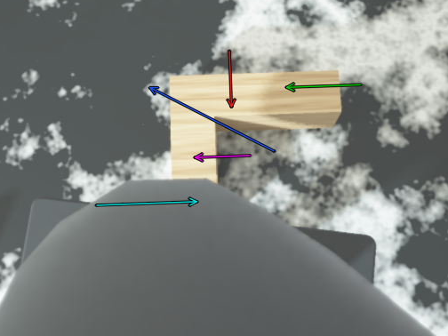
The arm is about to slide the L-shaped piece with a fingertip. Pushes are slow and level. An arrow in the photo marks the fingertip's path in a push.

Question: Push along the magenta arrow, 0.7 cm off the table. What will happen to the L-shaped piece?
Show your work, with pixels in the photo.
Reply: The push goes from (250, 155) to (195, 157).
In the photo, it goes mostly left.
The center of mass is at (232, 129). Projected to the push's height, it's at (232, 134).
The push's line passes below the center of mass.
Pushing left, below the center of mass, turns it clockwise.
Answer: It slides, and turns clockwise by about 10° (seen from above).
